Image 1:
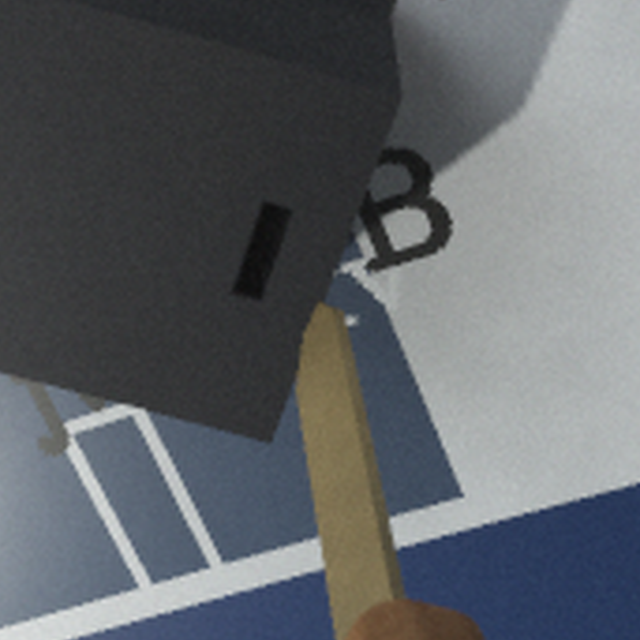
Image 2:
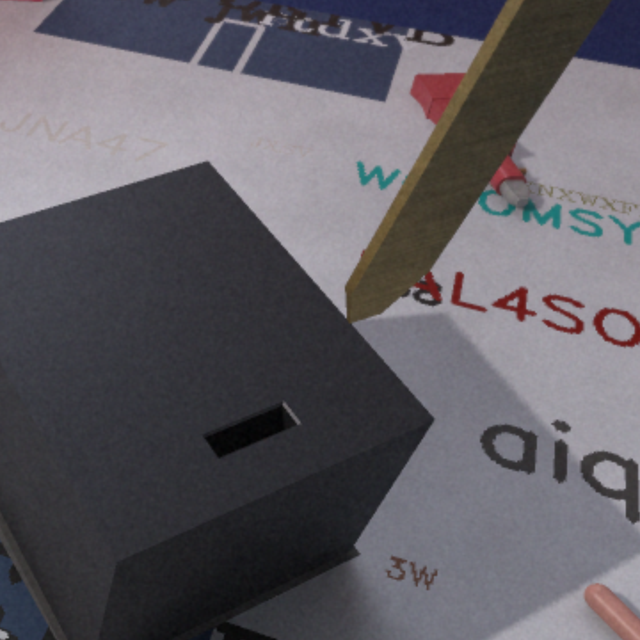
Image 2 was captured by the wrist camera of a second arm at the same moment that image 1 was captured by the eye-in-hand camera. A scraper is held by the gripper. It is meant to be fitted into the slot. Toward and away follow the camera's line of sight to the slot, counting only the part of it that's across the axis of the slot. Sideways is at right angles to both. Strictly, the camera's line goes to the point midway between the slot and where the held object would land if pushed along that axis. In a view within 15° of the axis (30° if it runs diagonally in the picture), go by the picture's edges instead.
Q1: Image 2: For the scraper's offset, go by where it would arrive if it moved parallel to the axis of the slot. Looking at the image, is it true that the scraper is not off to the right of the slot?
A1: No

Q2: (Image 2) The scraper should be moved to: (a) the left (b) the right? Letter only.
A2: a

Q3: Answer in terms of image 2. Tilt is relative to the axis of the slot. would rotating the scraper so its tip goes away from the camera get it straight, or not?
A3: no

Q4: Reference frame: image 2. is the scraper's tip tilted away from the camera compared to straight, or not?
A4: yes

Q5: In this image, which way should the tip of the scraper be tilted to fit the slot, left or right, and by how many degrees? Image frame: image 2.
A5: Right, 4 degrees

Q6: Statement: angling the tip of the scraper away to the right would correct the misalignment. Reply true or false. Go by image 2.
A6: true
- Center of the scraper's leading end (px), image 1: (313, 319)
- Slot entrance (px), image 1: (263, 252)
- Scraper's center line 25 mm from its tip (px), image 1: (333, 426)
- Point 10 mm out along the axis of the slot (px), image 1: (261, 284)
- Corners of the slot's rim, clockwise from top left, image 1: (265, 203), (293, 211), (261, 300), (233, 293)
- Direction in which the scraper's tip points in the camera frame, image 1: [-0.11, -0.65, 0.75]
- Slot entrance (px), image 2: (252, 429)
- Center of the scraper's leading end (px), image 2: (364, 316)
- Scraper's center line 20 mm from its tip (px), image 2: (428, 212)
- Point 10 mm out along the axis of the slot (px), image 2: (267, 391)
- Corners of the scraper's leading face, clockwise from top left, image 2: (346, 319), (378, 309), (381, 313), (349, 323)
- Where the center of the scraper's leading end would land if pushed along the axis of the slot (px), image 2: (306, 439)
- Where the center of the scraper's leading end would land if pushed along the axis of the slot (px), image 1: (312, 221)

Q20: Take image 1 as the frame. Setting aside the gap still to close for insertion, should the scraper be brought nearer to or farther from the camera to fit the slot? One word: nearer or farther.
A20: farther

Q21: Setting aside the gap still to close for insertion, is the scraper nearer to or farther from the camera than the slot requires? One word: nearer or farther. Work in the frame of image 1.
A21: nearer
